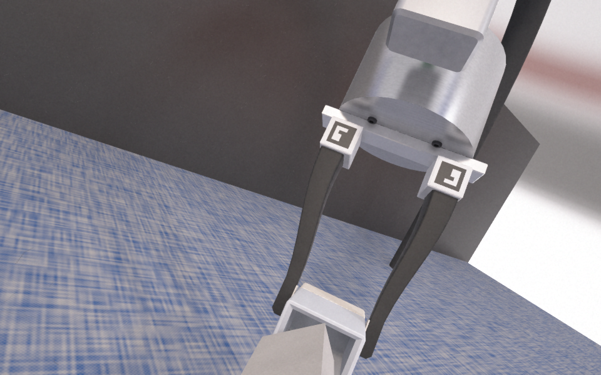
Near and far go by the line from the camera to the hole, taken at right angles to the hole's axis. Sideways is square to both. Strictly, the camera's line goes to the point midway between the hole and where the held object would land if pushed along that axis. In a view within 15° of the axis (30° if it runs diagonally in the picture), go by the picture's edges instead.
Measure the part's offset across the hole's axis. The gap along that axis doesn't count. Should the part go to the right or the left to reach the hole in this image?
The right

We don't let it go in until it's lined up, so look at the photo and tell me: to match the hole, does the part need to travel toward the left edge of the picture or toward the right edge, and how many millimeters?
Toward the right edge, 6 mm

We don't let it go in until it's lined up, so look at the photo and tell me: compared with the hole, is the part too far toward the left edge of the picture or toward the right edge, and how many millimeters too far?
Toward the left edge, 6 mm

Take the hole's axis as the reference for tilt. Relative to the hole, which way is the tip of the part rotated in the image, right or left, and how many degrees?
Left, 5 degrees

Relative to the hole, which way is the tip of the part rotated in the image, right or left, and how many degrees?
Left, 5 degrees

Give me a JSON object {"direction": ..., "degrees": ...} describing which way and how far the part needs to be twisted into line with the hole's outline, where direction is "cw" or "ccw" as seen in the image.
{"direction": "cw", "degrees": 37}

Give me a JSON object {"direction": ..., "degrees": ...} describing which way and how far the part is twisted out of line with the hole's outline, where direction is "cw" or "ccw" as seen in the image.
{"direction": "ccw", "degrees": 37}
